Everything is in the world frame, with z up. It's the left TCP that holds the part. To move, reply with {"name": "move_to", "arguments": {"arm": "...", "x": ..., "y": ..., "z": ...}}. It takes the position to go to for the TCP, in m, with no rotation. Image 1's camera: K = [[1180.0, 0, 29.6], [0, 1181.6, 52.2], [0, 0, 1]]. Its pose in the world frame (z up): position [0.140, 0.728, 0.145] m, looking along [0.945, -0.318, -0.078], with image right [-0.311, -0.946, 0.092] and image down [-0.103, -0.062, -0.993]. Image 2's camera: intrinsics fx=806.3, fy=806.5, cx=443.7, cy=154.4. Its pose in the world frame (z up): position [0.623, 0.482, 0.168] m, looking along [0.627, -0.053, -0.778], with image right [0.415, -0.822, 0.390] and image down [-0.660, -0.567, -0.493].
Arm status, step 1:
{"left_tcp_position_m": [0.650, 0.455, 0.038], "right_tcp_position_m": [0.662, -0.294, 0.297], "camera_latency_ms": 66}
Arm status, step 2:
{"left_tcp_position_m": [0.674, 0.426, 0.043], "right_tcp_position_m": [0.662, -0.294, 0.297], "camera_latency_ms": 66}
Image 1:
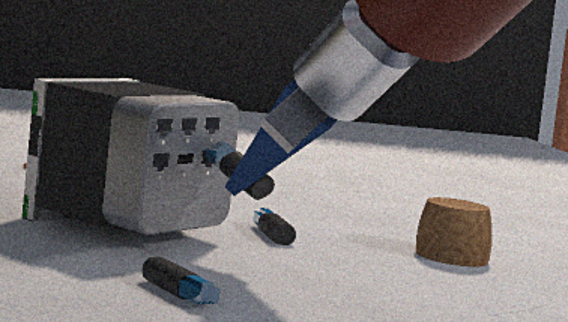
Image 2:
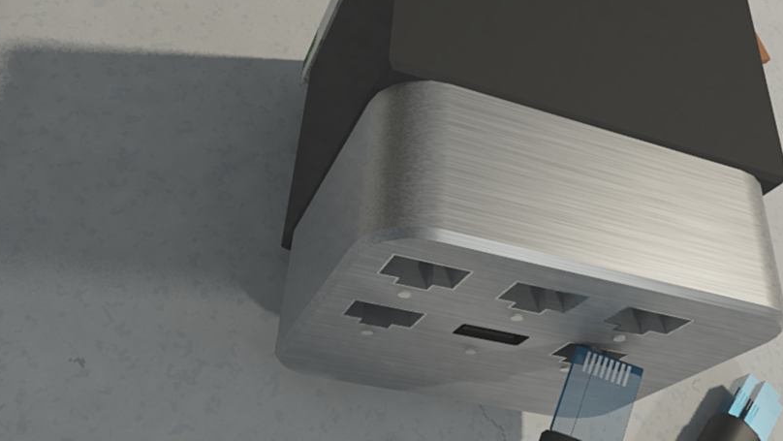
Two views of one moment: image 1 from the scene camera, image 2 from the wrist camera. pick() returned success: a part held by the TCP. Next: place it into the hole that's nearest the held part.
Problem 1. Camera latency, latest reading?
66 ms
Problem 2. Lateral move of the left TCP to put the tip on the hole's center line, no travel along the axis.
{"name": "move_to", "arguments": {"arm": "left", "x": 0.674, "y": 0.427, "z": 0.038}}
